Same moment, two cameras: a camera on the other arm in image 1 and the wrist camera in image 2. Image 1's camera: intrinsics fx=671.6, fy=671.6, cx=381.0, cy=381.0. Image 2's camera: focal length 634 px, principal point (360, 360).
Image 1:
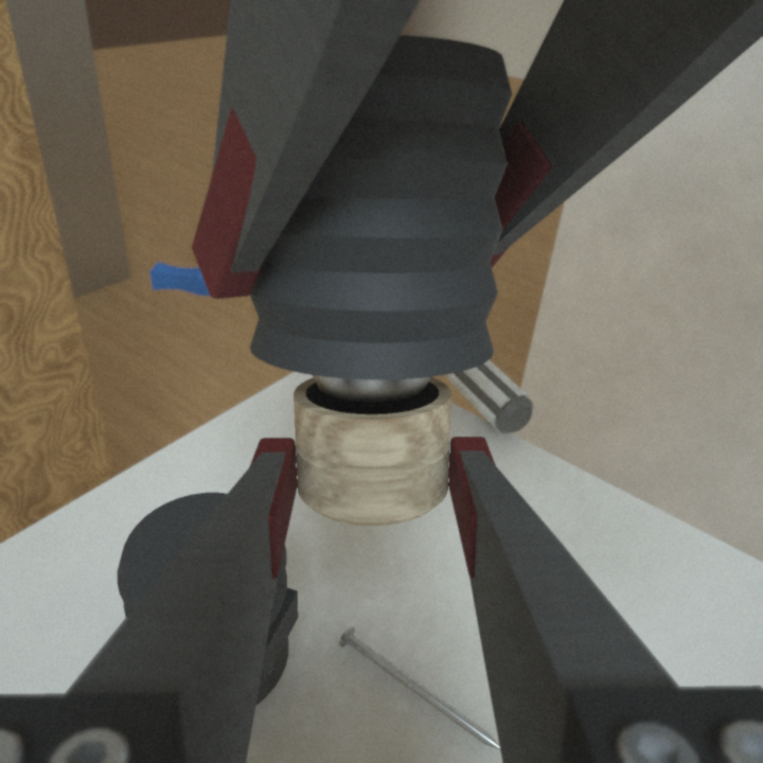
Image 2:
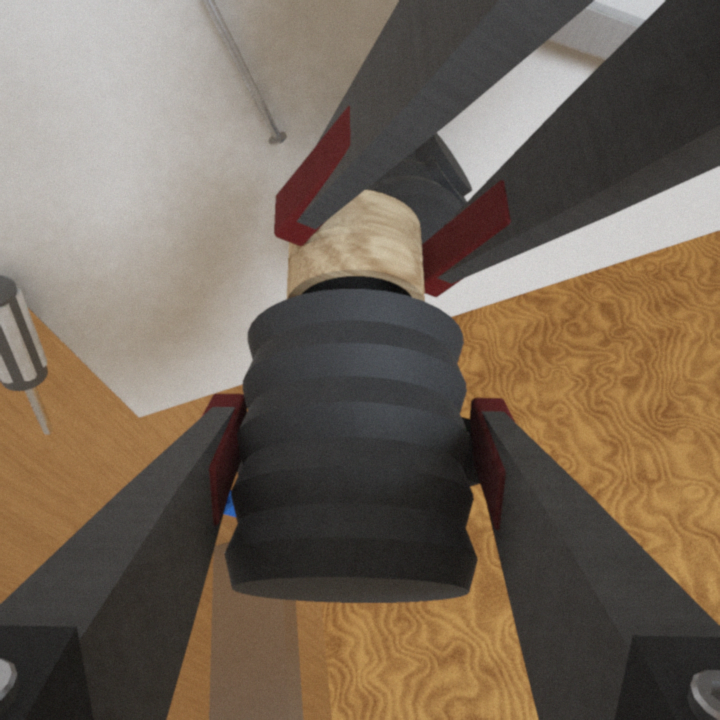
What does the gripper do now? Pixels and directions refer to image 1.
It's lined up and straight, so slide it straight in.
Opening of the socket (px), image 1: (372, 391)
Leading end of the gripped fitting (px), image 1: (371, 384)
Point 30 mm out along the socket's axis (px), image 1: (371, 249)
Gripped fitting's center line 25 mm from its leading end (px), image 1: (373, 267)
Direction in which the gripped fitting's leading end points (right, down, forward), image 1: [-0.02, 0.96, 0.30]
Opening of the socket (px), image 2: (355, 308)
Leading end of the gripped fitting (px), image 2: (356, 313)
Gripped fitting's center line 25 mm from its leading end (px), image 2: (354, 410)
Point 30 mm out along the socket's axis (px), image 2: (356, 425)
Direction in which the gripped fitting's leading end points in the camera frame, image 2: [0.01, -0.90, 0.44]
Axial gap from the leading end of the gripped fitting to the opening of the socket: 1.4 mm
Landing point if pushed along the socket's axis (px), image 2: (356, 308)
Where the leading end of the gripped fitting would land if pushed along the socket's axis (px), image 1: (371, 391)
